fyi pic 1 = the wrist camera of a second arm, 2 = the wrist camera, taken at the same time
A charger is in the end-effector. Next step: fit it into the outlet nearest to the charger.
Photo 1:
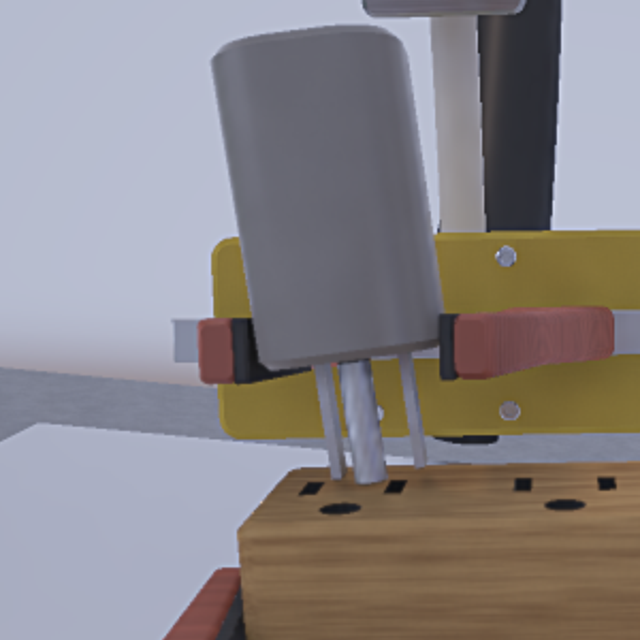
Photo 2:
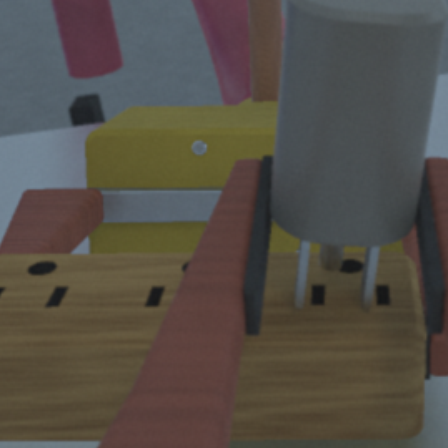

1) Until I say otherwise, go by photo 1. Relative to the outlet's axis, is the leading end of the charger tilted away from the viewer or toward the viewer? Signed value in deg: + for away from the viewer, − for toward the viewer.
-7

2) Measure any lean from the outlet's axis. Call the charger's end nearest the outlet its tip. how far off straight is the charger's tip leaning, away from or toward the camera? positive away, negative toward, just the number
-7°

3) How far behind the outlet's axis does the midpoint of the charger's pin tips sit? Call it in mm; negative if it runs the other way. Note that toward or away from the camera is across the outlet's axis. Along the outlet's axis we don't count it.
3.3

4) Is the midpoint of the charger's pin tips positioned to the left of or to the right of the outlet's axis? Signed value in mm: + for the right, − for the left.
4.5

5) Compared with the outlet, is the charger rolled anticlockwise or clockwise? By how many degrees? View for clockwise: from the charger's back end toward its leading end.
Anticlockwise, 3 degrees

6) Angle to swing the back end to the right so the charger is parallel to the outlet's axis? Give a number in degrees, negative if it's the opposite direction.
5

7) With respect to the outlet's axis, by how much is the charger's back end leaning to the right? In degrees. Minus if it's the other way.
-5
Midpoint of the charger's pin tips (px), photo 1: (377, 477)
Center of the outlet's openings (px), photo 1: (347, 497)
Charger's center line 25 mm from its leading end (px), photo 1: (351, 311)
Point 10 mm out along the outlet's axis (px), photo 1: (343, 431)
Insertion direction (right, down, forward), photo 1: [0.02, 0.97, 0.24]
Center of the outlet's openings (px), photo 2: (350, 281)
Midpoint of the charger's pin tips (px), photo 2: (330, 284)
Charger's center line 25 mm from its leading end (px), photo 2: (344, 175)
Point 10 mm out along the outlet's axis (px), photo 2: (349, 236)
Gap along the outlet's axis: 1.8 mm
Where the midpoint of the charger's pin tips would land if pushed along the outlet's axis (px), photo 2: (331, 292)
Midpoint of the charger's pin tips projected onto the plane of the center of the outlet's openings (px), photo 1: (377, 489)

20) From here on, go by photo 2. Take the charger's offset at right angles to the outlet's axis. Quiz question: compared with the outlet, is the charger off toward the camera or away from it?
Toward it

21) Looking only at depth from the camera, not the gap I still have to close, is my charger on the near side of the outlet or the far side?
It's on the near side.
